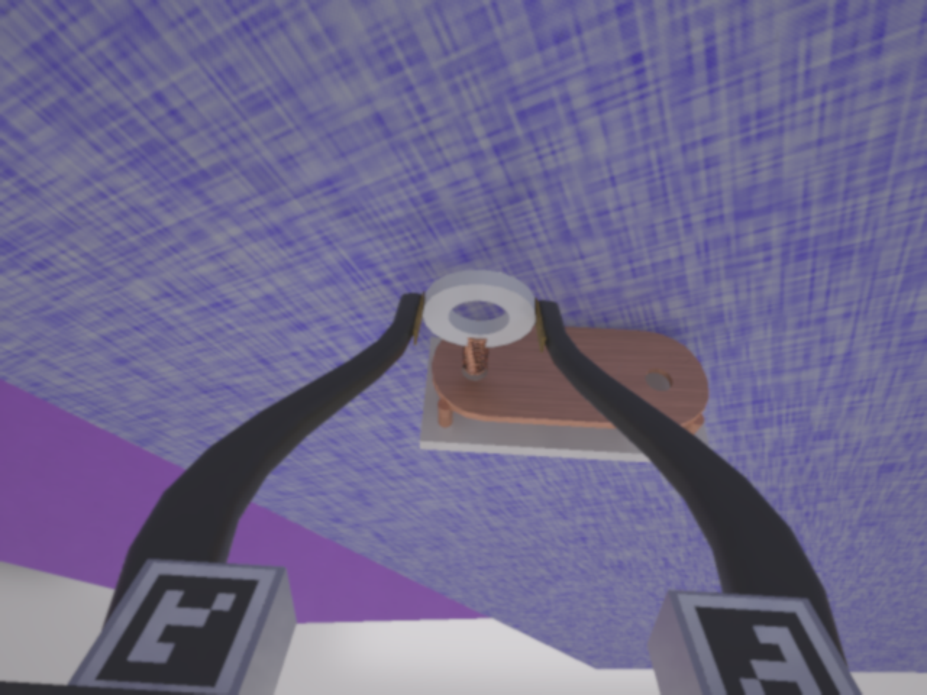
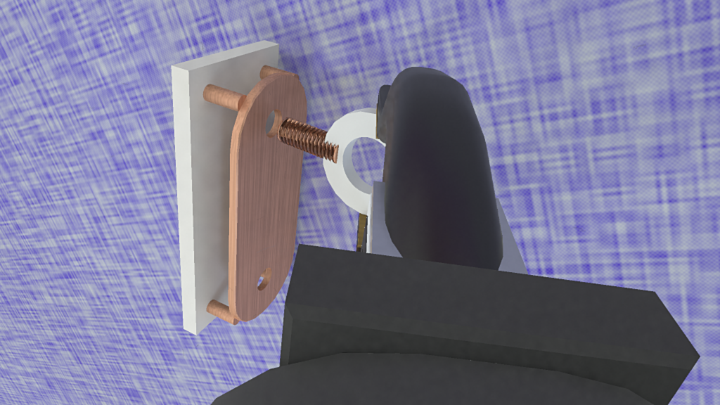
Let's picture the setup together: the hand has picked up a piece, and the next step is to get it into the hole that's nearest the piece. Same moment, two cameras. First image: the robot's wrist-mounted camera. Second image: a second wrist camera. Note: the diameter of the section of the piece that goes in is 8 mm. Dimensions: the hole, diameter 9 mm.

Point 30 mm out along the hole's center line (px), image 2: (362, 152)
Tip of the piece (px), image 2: (284, 129)
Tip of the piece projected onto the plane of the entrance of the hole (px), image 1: (474, 373)
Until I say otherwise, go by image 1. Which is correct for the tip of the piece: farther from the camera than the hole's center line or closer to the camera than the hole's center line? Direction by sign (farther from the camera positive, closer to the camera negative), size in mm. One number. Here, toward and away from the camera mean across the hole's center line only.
-1.8
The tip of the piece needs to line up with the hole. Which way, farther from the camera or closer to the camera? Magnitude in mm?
Farther, 1.8 mm
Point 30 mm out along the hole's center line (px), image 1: (479, 310)
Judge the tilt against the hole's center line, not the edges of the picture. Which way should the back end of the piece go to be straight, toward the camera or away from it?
Away from the camera, by 5.9°.
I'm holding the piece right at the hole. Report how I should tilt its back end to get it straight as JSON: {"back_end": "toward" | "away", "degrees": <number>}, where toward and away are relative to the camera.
{"back_end": "away", "degrees": 5.9}
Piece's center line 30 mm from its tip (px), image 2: (371, 163)
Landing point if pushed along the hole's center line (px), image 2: (270, 124)
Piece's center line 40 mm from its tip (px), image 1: (480, 290)
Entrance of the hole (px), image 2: (273, 123)
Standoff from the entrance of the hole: 5.1 mm
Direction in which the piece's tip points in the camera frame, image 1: [-0.02, 0.51, 0.86]
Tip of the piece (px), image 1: (474, 364)
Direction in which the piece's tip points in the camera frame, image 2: [-0.85, -0.36, 0.39]
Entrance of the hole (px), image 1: (474, 369)
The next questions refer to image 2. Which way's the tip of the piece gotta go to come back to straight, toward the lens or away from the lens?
Toward
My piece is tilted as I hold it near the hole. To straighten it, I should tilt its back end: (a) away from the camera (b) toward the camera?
a
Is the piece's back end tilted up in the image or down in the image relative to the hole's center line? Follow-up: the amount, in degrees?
Down, 2.5 deg
